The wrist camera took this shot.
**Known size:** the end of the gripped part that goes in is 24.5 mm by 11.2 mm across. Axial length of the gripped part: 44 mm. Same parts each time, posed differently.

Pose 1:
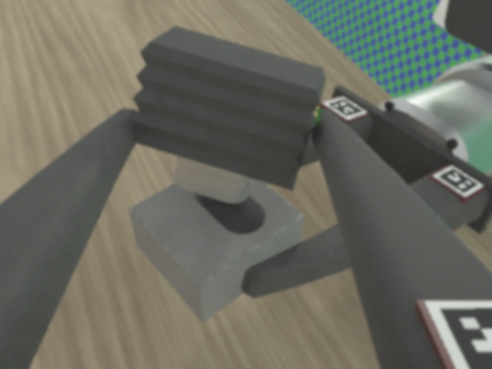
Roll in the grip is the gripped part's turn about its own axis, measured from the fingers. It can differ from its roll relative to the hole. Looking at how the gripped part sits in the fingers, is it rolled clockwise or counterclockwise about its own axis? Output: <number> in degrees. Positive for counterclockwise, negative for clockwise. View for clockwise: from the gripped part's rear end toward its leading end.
-11

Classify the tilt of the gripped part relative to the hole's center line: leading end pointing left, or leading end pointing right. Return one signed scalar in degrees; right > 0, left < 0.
-14

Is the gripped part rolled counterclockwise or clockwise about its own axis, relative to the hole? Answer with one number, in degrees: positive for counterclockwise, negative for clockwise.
37

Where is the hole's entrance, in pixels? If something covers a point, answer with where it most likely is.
[228, 203]

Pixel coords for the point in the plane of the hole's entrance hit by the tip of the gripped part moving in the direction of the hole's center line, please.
[210, 198]

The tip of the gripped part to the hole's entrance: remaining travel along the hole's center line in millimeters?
5 mm

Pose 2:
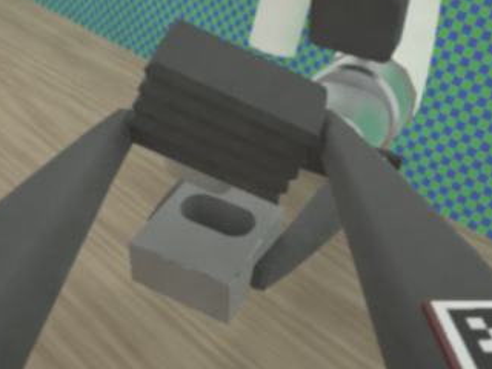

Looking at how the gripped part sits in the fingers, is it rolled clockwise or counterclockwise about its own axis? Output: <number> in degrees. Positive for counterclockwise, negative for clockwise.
-13

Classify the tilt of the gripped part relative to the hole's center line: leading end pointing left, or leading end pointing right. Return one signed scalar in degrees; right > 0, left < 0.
-18

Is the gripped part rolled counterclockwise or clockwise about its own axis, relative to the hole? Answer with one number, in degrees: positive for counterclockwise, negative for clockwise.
16

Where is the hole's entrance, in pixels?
[217, 214]

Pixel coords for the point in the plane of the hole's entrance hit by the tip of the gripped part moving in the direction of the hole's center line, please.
[197, 213]

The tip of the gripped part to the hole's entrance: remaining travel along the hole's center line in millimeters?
18 mm

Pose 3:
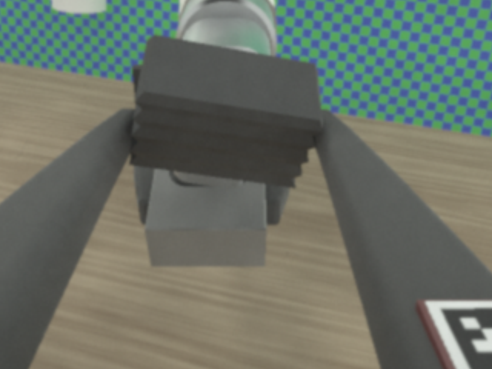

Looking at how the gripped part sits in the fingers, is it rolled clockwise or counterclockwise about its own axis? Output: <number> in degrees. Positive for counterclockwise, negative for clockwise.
-1

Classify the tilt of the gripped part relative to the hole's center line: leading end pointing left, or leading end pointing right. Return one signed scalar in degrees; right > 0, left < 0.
-11

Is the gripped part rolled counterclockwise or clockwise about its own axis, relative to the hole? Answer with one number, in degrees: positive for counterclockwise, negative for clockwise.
0

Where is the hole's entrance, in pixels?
[210, 171]

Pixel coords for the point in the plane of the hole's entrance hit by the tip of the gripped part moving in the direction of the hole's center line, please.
[209, 183]

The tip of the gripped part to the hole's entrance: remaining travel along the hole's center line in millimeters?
5 mm

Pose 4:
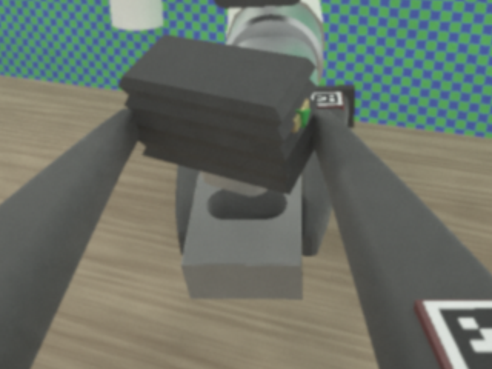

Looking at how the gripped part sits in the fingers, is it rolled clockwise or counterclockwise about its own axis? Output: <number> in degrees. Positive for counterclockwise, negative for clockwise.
-26

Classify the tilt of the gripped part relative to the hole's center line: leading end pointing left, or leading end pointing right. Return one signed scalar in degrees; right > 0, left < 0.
2

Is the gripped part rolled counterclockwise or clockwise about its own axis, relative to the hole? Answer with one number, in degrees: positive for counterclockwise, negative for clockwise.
-22

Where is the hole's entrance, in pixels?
[246, 203]

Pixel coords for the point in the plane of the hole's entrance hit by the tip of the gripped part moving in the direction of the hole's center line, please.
[239, 207]

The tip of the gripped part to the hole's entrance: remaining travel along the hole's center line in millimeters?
14 mm

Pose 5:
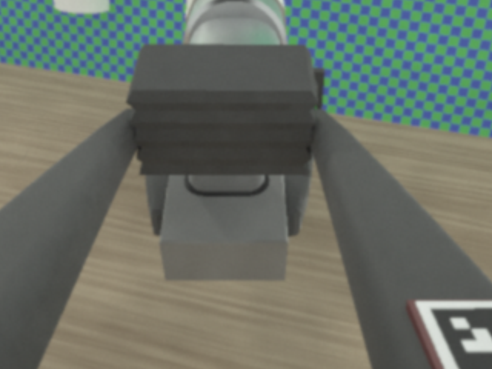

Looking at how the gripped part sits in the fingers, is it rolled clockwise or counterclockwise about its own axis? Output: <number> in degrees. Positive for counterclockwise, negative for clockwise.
0

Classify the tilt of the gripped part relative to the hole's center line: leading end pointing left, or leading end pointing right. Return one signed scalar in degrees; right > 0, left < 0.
0

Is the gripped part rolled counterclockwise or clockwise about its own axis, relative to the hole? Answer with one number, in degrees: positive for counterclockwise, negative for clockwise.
0

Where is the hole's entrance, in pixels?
[226, 180]

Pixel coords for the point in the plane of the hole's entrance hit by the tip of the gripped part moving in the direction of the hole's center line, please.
[226, 180]

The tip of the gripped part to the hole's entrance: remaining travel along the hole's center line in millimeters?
0 mm

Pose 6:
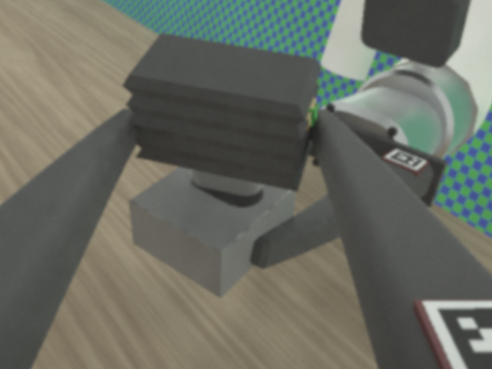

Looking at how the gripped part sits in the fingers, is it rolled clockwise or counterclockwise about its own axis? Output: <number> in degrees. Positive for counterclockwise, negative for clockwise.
-16

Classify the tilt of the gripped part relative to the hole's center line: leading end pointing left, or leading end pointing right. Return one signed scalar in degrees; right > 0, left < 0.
2

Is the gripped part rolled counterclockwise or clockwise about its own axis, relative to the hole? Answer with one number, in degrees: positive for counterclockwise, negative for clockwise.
21

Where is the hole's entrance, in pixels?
[225, 184]

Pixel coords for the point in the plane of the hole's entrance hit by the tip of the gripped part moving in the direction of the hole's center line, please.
[227, 189]

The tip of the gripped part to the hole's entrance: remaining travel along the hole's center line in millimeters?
4 mm

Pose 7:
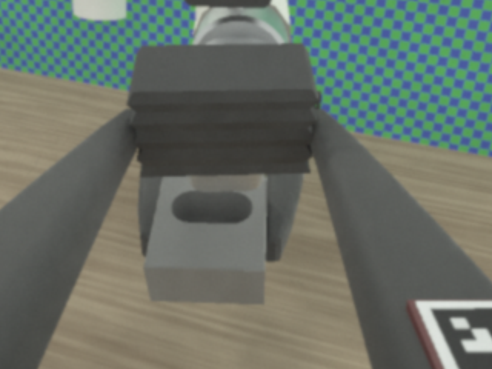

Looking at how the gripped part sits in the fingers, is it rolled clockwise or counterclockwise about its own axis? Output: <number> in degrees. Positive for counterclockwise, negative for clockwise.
2

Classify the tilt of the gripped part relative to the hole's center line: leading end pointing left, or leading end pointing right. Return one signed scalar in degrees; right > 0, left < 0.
0

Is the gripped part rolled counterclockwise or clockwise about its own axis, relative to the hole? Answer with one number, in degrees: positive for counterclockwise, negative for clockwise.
5

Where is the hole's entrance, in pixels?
[211, 206]

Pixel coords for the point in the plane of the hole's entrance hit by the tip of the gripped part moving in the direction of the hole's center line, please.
[227, 207]

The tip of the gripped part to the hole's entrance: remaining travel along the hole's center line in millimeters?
13 mm

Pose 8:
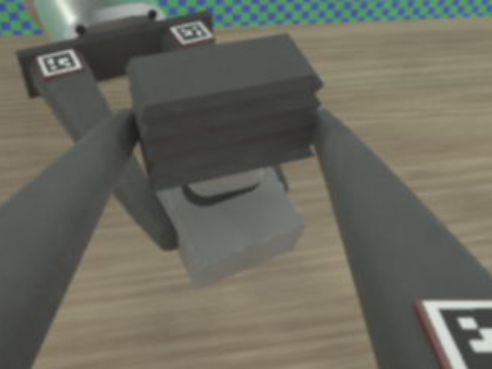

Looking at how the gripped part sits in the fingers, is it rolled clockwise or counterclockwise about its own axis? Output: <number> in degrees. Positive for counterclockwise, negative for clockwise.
18

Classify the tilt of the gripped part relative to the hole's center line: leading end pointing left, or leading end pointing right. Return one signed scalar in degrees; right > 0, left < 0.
10

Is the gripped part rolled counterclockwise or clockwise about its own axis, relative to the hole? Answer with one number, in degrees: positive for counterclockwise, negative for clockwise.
-9

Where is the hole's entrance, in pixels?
[222, 180]

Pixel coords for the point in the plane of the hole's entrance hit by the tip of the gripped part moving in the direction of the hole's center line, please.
[224, 186]

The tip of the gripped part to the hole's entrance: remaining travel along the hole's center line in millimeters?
4 mm
